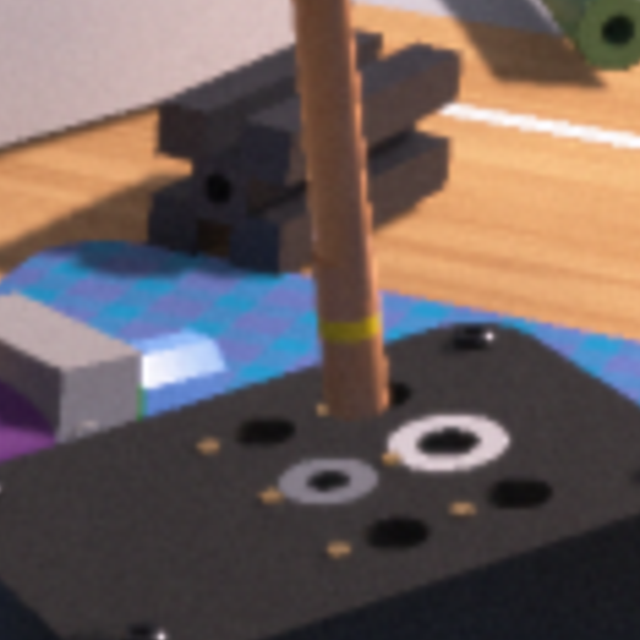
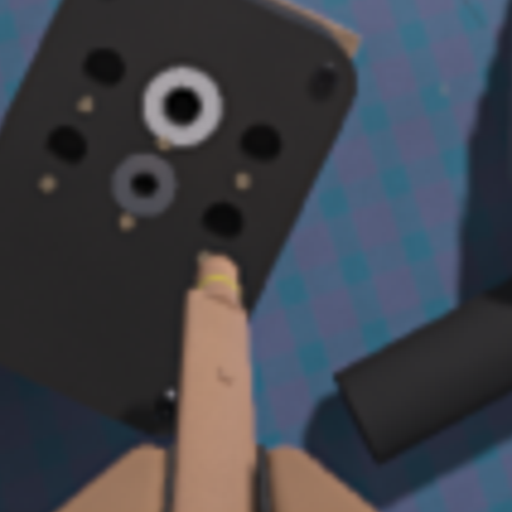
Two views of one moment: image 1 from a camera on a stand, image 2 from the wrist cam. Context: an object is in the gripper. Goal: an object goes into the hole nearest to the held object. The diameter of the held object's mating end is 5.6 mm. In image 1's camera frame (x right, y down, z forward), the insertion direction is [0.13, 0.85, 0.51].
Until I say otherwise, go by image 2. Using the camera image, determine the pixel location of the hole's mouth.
(222, 222)
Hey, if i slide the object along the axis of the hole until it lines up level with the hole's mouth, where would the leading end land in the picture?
(217, 245)
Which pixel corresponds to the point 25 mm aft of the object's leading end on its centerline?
(216, 349)
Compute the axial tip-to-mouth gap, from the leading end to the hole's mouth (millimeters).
14.3
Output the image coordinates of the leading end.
(217, 276)
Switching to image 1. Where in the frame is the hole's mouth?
(396, 533)
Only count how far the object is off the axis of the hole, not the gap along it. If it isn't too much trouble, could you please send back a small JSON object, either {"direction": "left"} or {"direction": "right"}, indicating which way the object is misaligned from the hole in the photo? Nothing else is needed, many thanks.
{"direction": "left"}
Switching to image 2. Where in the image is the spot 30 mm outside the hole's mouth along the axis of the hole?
(223, 289)
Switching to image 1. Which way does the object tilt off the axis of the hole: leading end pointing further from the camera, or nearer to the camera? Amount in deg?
1° further
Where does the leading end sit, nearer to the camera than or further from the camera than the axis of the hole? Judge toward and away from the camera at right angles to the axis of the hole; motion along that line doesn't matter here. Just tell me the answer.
nearer
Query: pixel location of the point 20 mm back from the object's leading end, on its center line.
(338, 198)
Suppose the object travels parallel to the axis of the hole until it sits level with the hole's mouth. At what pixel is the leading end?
(366, 547)
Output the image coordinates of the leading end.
(356, 406)
